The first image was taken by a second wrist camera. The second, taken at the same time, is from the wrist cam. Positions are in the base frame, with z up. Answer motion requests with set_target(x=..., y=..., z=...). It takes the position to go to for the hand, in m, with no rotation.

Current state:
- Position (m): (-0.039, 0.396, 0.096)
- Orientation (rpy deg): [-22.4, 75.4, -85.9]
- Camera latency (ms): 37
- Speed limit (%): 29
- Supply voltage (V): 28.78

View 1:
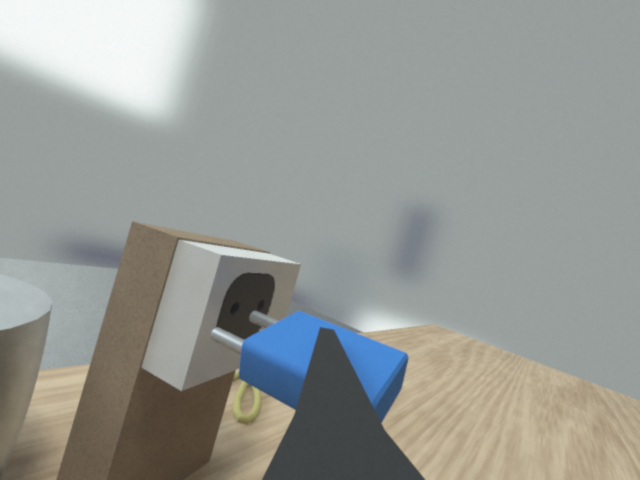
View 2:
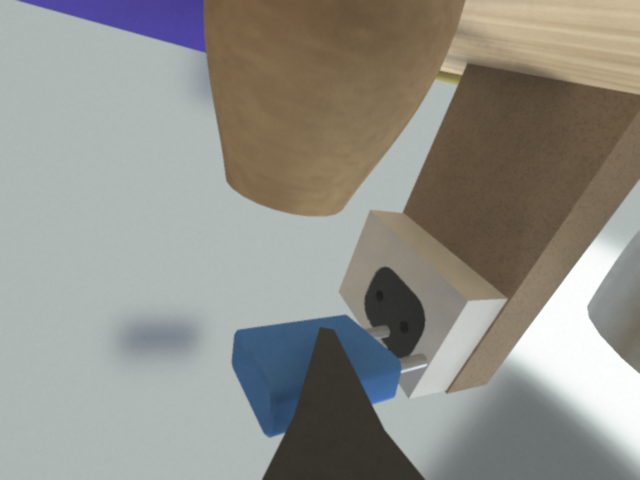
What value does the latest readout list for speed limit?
29%
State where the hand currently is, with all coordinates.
(-0.039, 0.396, 0.096)
